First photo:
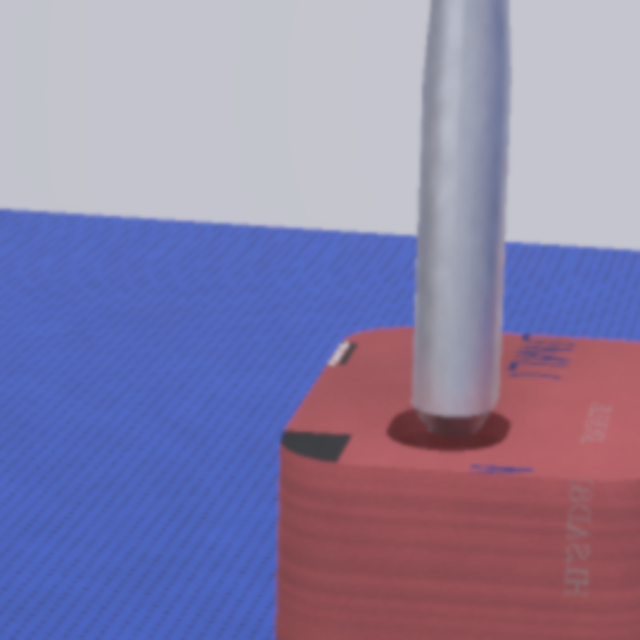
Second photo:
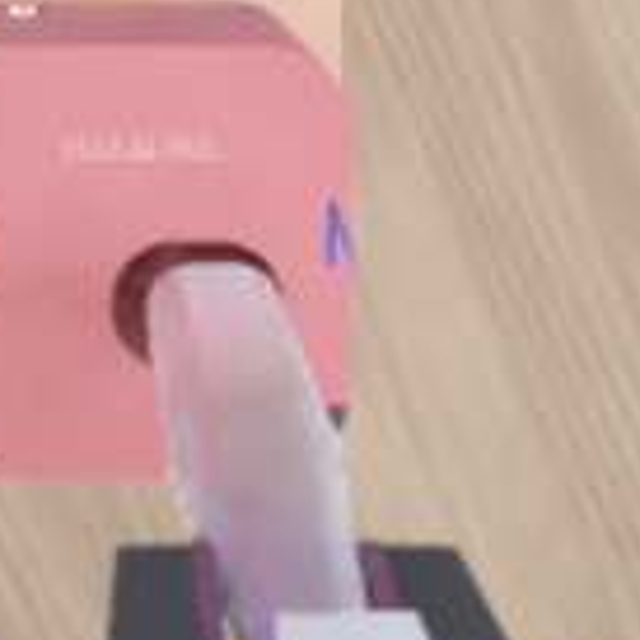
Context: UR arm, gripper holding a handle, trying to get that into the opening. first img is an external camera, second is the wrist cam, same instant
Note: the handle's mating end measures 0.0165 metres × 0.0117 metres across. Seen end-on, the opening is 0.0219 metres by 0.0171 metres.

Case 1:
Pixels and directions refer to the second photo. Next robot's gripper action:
It's lined up and straight, so guide it straight in.
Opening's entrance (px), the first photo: (449,427)
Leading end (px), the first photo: (454,425)
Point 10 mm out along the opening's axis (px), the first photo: (451,359)
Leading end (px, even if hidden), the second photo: (210,300)
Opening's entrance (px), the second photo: (197,306)
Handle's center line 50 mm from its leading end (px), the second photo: (254,456)
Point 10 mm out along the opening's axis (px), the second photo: (202,331)
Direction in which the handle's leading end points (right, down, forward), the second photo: [-0.01, -0.10, 0.99]
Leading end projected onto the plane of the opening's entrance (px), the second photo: (209,298)
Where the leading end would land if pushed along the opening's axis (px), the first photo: (454,431)
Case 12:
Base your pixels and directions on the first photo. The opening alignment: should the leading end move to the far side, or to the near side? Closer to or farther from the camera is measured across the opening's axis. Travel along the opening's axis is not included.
Far side
